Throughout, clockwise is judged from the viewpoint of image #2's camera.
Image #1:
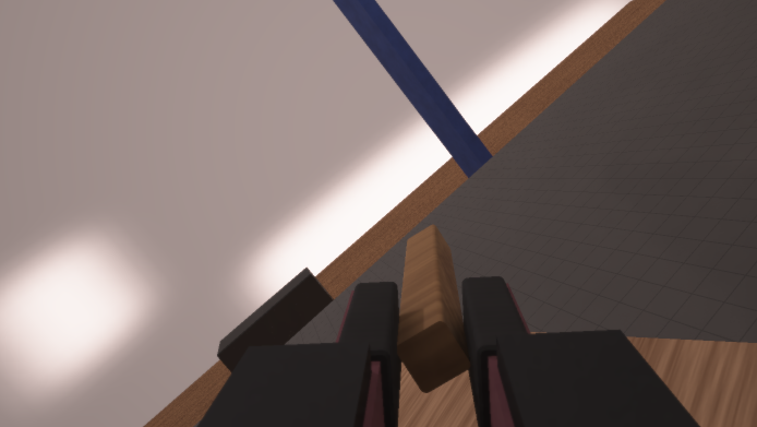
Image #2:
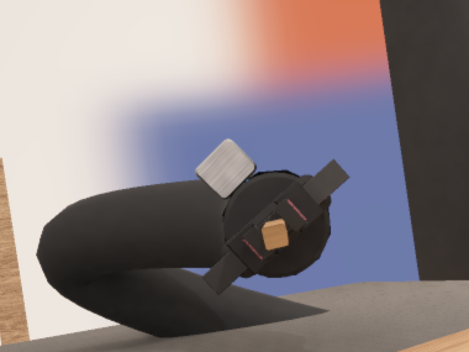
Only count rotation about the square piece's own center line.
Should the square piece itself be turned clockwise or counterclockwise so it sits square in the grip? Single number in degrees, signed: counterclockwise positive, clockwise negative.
28.8
